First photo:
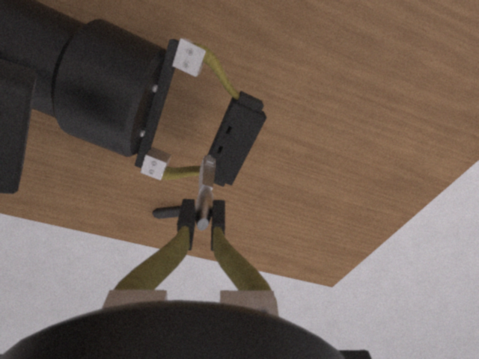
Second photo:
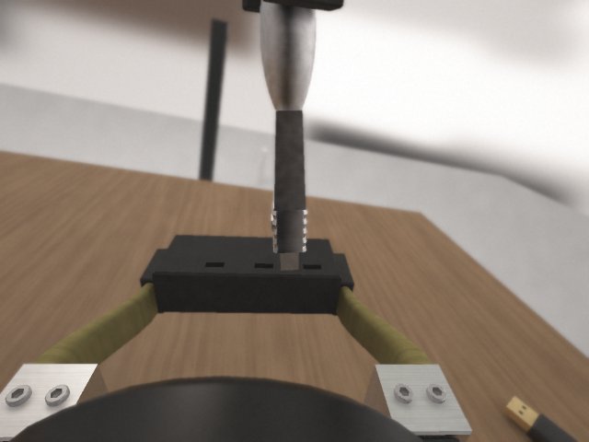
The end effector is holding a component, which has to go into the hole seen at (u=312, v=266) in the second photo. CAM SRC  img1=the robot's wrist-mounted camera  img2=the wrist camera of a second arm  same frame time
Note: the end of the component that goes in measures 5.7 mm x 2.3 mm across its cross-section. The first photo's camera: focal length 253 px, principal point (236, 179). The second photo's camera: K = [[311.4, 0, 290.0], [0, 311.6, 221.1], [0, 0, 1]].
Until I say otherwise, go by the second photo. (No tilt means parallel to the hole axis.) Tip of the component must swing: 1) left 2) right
1
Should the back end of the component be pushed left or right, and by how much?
Right, 3.5°
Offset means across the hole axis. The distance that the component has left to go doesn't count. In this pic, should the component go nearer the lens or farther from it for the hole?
Farther
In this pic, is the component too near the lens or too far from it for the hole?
Too near
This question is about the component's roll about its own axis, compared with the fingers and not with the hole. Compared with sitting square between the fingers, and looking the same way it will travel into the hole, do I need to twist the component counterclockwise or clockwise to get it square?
counterclockwise
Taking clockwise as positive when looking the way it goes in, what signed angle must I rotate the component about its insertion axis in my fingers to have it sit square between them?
-18.8°
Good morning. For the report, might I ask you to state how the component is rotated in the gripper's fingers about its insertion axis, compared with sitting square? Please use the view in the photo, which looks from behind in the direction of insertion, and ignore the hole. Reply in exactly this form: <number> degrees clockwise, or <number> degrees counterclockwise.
18.8 degrees clockwise
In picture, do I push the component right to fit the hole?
Yes
